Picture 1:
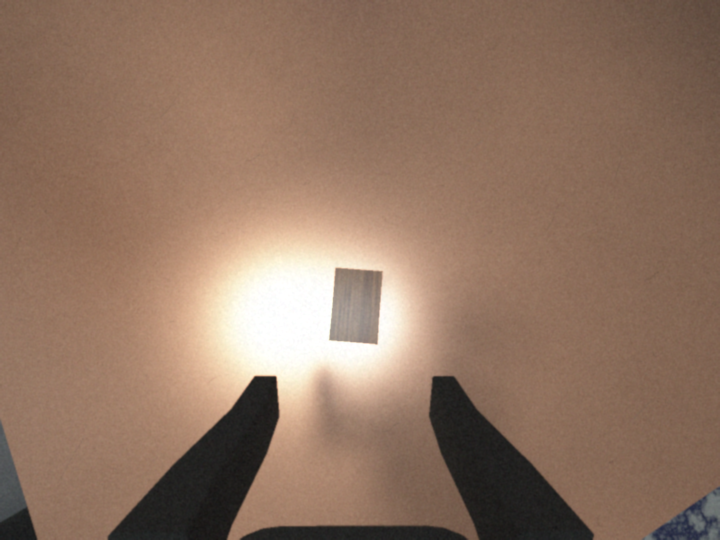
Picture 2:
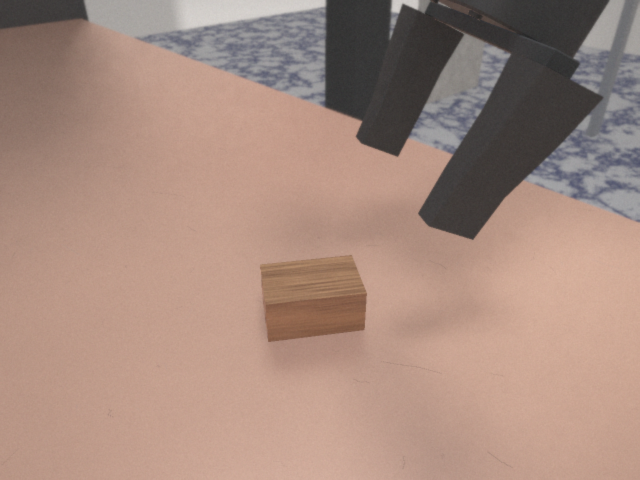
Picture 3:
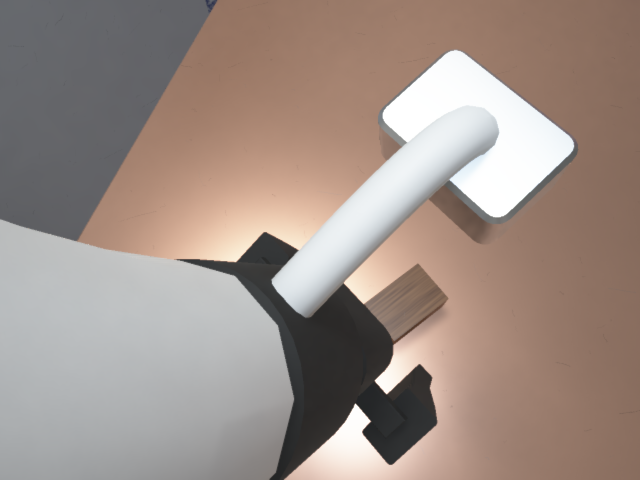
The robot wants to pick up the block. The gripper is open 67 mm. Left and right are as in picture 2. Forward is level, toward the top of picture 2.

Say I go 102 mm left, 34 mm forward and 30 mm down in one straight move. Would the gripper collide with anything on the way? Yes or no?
No
